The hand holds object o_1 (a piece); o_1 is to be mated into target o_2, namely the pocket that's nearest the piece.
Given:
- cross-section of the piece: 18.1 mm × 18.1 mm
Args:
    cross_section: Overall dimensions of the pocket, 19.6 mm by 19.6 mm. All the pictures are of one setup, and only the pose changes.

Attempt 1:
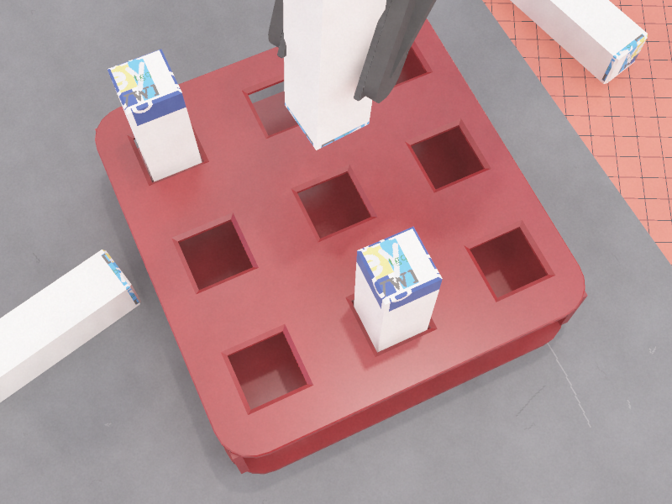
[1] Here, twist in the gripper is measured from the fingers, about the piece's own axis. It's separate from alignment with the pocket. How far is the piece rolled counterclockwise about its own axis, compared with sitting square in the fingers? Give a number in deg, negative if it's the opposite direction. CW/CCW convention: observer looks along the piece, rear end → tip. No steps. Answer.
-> -25
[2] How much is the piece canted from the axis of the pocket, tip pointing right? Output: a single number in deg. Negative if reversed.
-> -2
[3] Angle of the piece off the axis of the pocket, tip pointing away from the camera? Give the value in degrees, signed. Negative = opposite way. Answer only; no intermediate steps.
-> -2
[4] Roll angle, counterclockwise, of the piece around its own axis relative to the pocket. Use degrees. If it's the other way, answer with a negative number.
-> 6
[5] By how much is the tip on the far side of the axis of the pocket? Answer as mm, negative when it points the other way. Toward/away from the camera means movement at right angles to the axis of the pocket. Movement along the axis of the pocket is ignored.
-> 4.4
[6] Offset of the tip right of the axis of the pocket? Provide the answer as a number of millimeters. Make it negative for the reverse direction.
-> -2.1
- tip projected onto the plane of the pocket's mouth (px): (327, 191)

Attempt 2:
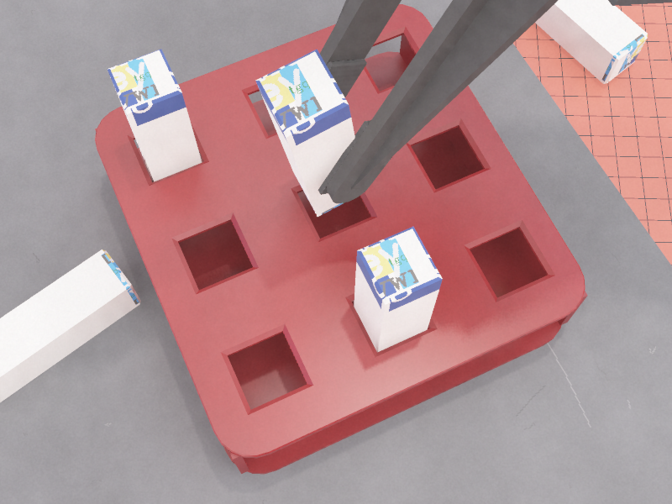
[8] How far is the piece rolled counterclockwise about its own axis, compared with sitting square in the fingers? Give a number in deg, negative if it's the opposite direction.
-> 0
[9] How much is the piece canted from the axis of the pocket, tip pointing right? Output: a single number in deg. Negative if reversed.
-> 5
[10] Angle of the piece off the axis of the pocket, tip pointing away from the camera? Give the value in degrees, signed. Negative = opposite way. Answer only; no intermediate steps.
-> 9
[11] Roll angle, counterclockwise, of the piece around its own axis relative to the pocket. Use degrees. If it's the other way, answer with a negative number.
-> 2
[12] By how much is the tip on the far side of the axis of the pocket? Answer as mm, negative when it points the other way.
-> 3.2
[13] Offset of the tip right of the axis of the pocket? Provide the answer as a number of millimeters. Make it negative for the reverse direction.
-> -1.5
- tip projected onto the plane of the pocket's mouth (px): (329, 194)

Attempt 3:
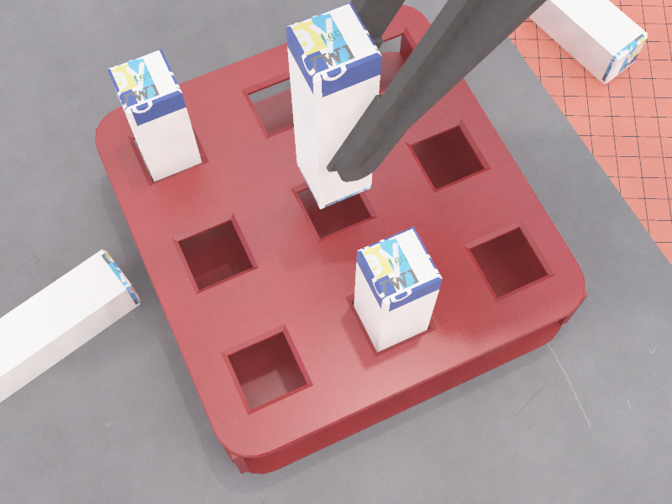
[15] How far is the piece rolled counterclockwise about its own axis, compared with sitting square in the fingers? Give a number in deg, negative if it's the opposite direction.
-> 0
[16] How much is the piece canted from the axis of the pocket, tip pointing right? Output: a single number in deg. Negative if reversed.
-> 0
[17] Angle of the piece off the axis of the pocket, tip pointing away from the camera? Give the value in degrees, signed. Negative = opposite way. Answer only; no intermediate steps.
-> 0
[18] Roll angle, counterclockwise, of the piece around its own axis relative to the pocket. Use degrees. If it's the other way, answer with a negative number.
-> 0
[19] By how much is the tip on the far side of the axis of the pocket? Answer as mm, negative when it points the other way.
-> 0.0
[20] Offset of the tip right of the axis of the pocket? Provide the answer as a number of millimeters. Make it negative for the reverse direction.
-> 0.0
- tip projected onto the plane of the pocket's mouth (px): (333, 202)

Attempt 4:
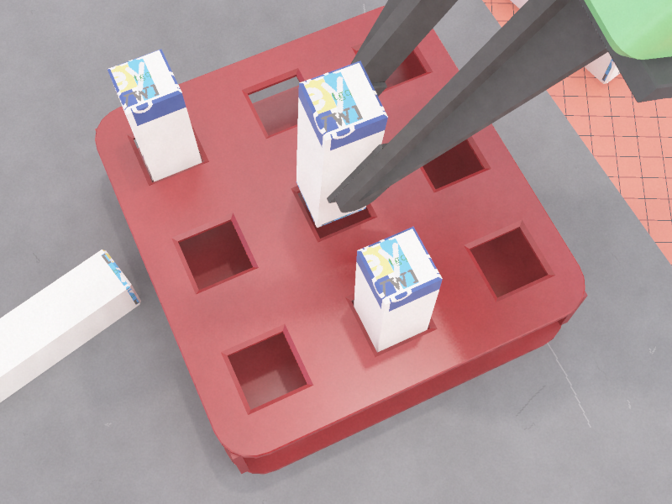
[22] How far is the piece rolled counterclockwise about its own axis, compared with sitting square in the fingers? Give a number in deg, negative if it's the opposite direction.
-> 0
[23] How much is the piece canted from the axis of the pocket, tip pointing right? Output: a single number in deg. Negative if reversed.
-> -3
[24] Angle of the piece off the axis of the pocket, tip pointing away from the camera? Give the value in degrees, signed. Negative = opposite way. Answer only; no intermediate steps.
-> 6
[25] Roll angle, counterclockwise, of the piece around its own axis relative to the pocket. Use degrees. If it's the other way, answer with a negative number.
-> -1
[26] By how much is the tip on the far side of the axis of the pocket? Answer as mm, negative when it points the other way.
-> 2.0
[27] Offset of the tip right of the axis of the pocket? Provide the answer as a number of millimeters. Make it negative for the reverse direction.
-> -1.1
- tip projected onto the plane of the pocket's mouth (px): (330, 197)

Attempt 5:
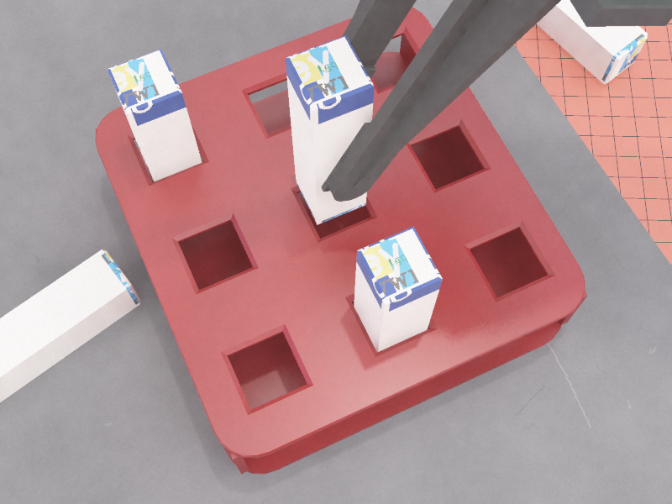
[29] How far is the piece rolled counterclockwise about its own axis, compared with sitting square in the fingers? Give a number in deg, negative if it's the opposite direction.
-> 2
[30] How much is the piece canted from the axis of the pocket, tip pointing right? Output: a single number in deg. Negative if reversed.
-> 0
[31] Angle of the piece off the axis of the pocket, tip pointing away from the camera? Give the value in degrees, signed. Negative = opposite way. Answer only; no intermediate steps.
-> 0
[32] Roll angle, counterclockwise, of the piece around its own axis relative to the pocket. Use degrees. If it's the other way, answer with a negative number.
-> -1
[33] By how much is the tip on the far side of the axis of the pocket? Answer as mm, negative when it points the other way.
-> 2.2
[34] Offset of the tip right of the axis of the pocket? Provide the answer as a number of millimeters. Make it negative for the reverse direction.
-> -1.1
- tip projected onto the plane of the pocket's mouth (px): (330, 197)

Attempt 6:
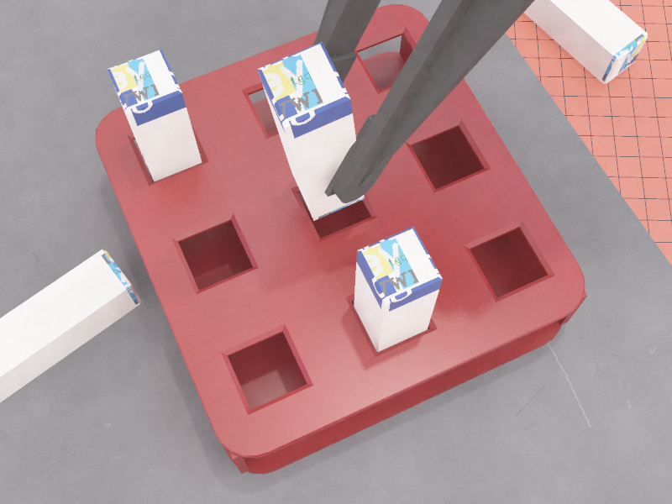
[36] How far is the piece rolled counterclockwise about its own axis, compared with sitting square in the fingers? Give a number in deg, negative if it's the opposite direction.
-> -12
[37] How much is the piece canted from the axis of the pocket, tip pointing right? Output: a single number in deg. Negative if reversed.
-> 5
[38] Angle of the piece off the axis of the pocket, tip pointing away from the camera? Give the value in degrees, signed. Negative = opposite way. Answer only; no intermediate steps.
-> 6
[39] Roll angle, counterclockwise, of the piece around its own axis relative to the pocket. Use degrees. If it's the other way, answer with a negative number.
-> -2
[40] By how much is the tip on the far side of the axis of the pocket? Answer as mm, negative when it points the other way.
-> -0.8
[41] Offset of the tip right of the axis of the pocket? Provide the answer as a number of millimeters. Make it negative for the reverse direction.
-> -1.8
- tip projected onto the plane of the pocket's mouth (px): (328, 204)

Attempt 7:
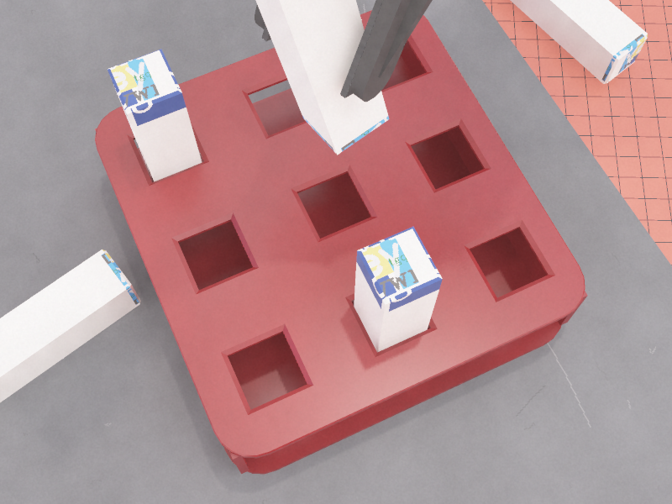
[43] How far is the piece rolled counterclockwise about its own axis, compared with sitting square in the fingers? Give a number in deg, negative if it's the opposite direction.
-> -15
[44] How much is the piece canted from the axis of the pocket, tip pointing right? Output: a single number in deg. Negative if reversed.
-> 13
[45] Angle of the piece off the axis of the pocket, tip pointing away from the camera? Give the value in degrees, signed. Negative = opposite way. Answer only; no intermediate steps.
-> -9
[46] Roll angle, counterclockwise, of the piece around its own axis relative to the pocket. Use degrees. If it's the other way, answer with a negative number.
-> 10
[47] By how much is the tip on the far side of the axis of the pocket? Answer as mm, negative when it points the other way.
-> -1.1
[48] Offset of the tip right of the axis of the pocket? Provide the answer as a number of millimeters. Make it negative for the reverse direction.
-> 3.7
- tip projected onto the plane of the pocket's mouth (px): (344, 205)

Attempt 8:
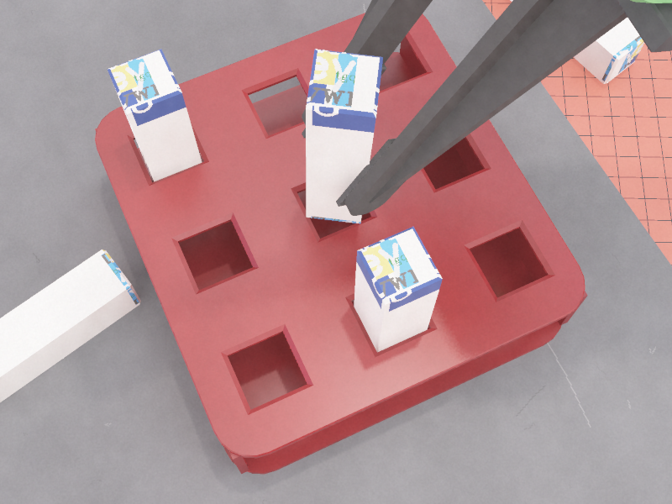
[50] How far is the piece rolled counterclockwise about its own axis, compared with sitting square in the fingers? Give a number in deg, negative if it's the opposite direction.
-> -32
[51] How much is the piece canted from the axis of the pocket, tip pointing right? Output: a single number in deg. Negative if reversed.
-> -2
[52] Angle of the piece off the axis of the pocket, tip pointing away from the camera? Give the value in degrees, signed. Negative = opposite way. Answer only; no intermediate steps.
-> 3
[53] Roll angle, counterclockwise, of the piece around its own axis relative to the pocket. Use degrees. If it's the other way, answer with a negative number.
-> -32
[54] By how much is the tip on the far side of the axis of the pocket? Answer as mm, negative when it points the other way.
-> -2.0
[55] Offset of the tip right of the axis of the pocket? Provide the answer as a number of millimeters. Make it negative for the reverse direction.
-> 0.9
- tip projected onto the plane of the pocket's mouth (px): (336, 207)
